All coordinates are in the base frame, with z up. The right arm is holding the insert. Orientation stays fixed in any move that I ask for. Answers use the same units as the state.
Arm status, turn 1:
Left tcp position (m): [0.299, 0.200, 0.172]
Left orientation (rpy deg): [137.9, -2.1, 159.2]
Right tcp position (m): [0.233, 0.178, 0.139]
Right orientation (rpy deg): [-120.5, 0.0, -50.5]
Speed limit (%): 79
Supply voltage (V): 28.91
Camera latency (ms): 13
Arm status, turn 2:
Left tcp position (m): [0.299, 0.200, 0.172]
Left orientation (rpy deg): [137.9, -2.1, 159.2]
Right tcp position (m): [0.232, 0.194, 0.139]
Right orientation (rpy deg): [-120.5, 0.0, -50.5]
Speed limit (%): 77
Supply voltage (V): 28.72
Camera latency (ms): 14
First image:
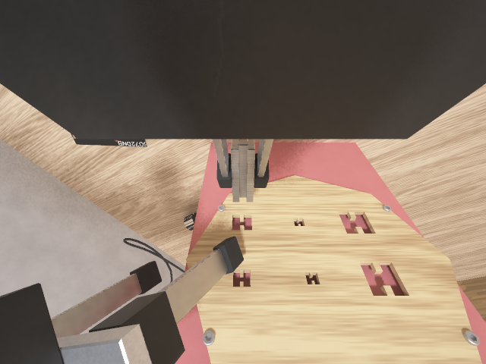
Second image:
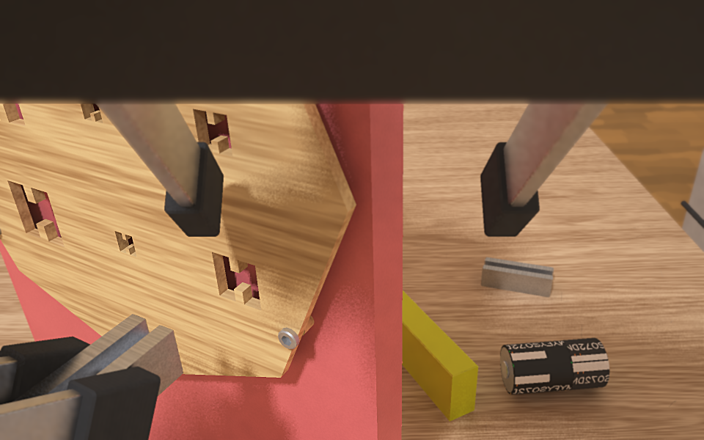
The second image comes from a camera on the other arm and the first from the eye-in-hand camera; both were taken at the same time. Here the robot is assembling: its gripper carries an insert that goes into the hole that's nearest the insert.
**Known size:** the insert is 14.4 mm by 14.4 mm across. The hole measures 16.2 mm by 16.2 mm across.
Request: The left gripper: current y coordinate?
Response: 0.200 m

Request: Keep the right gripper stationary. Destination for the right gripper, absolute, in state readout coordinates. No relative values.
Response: [0.232, 0.194, 0.139]

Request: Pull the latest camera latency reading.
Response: 14 ms
